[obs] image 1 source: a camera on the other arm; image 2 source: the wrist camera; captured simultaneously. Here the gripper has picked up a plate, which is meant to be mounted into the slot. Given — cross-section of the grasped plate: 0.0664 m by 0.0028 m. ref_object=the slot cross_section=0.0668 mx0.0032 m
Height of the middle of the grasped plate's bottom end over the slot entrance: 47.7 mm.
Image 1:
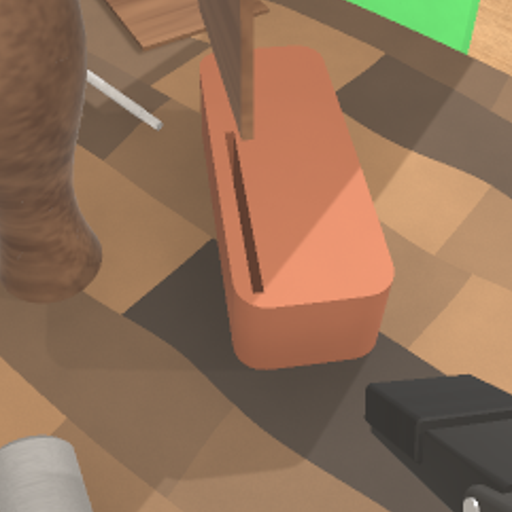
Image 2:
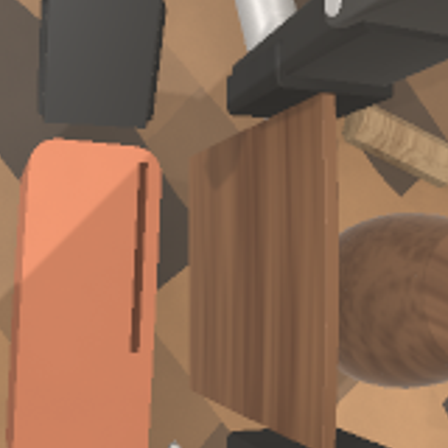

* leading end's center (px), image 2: (193, 273)
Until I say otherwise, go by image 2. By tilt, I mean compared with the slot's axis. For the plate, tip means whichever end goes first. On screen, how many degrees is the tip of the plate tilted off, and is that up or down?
4°, up
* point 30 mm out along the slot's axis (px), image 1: (243, 133)
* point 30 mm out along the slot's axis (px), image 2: (162, 247)
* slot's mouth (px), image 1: (242, 204)
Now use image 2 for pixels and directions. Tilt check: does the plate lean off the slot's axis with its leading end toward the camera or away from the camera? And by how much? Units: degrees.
away, 1°
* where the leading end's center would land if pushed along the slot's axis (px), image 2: (150, 282)
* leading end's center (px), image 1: (222, 64)
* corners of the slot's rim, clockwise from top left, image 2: (139, 161), (147, 162), (139, 352), (130, 352)
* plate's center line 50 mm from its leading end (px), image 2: (263, 273)
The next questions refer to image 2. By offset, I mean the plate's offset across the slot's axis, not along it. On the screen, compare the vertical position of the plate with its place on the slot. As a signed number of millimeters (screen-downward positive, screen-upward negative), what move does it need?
-9.9 mm
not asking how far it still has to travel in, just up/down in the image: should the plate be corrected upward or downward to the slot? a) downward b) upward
b
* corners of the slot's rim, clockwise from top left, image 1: (224, 132), (233, 131), (264, 292), (252, 293)
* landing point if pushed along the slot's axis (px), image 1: (224, 185)
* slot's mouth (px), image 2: (139, 256)
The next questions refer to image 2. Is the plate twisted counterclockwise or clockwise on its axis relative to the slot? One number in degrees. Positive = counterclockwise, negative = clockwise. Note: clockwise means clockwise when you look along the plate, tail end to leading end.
4
